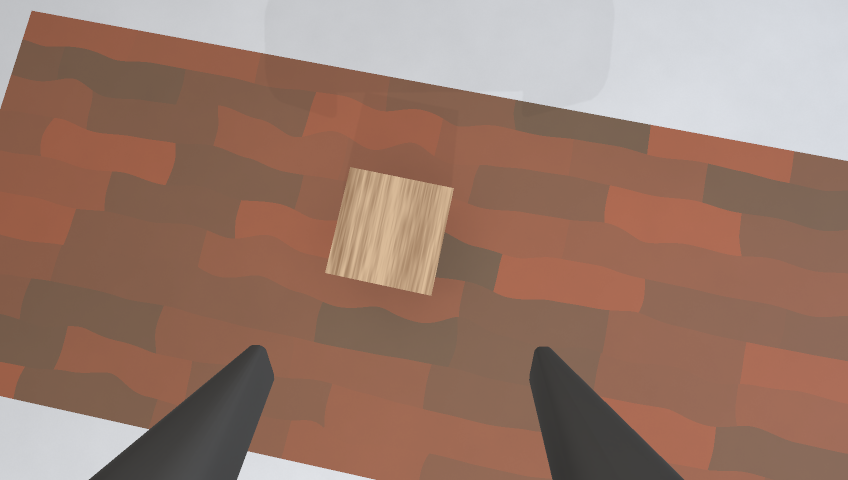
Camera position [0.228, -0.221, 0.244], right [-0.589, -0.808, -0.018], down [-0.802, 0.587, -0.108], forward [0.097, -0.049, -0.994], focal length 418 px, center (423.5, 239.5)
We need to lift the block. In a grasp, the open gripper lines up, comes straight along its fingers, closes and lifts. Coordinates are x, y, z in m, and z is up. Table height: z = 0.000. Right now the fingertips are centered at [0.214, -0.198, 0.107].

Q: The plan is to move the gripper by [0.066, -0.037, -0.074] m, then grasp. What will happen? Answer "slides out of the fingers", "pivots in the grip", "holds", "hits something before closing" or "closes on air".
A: holds

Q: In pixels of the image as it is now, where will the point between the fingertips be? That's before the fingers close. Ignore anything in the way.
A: [393, 187]

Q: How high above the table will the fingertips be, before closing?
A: 0.033 m

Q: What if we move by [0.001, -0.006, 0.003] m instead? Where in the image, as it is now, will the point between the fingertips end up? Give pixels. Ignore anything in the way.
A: [413, 351]

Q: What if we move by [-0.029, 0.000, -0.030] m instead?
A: [449, 410]

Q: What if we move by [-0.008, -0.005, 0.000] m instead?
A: [428, 375]

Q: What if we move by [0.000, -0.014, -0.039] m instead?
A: [433, 325]

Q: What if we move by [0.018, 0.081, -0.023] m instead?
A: [198, 442]

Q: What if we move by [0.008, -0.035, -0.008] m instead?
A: [471, 277]

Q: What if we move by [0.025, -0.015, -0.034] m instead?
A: [400, 273]
